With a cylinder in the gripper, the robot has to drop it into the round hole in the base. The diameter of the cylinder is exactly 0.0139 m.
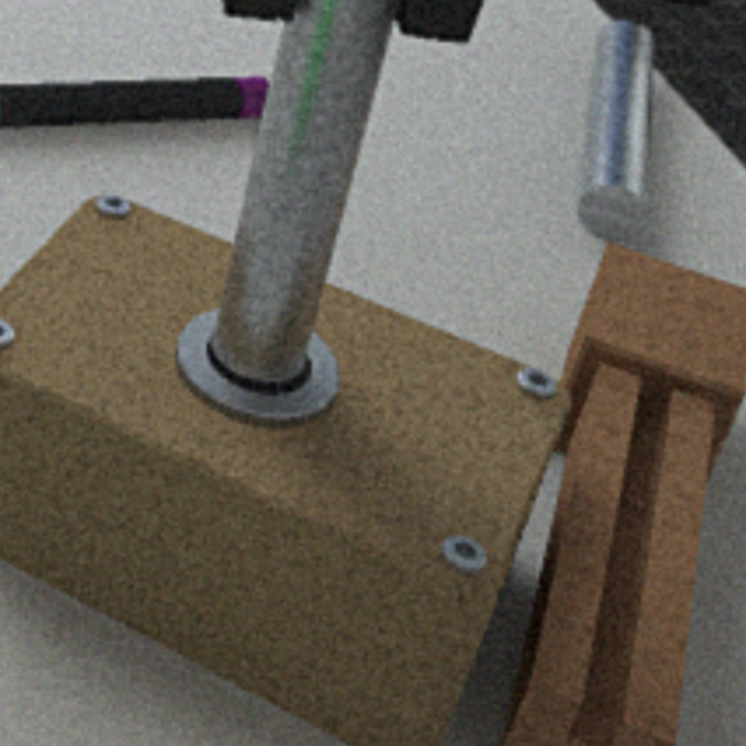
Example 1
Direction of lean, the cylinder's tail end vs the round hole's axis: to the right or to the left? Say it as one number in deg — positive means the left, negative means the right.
0
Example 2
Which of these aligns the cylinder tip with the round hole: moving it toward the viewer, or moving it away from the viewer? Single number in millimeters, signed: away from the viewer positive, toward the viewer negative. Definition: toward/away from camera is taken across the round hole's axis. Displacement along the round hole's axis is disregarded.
1
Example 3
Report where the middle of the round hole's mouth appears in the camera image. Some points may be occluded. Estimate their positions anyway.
(259, 358)
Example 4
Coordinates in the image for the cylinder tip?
(258, 349)
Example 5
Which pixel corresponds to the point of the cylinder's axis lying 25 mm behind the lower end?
(291, 215)
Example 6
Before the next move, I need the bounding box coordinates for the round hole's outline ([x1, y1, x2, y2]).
[206, 323, 312, 394]
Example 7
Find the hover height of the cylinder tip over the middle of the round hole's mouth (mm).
2
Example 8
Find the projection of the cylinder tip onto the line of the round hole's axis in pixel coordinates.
(261, 347)
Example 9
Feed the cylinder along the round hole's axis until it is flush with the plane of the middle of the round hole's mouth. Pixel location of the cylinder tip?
(255, 360)
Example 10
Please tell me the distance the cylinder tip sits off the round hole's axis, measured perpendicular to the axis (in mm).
1
